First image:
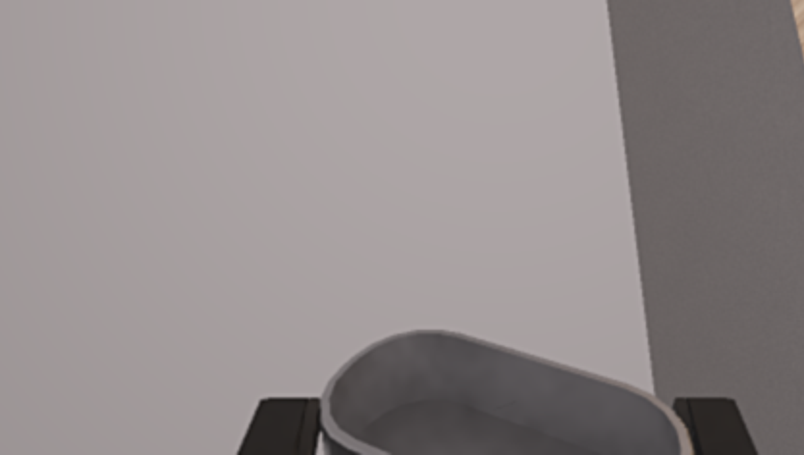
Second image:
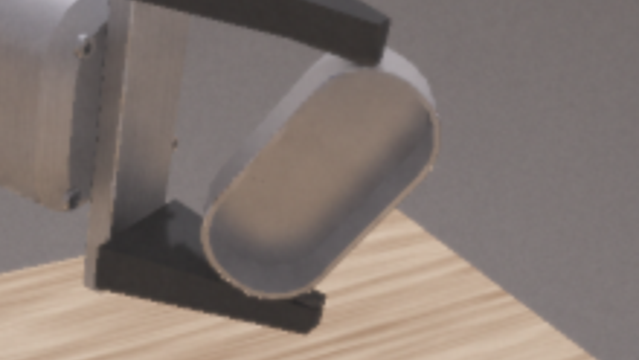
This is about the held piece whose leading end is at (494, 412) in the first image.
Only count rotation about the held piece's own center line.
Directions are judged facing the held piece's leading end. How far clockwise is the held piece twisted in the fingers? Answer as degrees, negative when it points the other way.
+30.3
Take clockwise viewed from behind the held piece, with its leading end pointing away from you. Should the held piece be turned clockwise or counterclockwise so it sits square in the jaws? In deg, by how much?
30.3° clockwise
